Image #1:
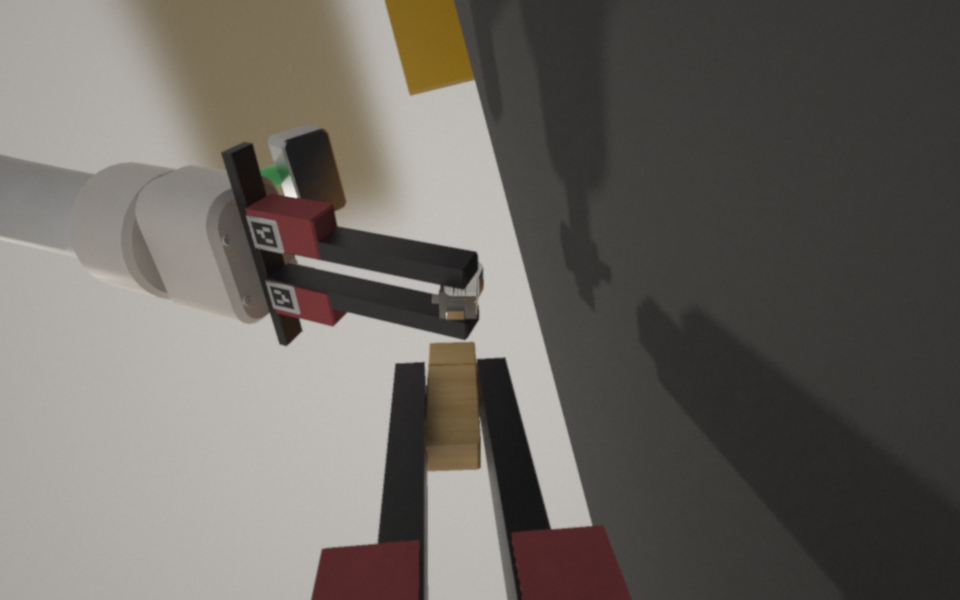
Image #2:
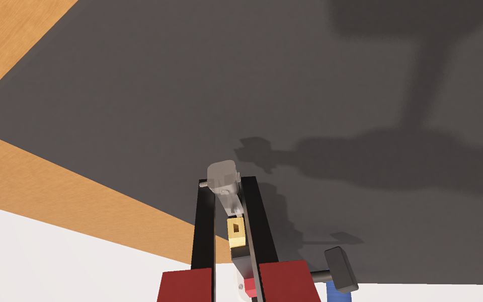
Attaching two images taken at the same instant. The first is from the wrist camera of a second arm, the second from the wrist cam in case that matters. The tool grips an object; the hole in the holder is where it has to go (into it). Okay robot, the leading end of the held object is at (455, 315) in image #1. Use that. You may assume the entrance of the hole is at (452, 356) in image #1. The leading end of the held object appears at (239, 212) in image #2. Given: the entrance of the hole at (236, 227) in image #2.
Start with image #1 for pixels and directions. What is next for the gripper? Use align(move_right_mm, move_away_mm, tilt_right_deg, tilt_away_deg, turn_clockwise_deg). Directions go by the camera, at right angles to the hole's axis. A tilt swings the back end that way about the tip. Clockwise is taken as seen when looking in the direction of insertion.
align(-1.2, 3.6, -5, -12, -1)
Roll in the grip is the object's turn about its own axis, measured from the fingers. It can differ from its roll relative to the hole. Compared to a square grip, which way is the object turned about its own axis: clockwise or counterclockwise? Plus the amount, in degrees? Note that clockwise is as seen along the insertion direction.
Clockwise, 1°
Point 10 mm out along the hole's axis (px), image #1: (452, 339)
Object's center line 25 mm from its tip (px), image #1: (459, 293)
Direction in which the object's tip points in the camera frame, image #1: [-0.04, 0.35, -0.94]
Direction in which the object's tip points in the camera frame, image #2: [0.23, 0.68, 0.70]
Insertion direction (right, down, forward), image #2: [0.03, 0.65, 0.76]
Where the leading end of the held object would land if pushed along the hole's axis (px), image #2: (240, 225)
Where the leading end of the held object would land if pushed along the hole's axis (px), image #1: (455, 348)
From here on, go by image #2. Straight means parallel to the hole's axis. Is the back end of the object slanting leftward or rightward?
It slants leftward.
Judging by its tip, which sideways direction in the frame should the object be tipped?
Left
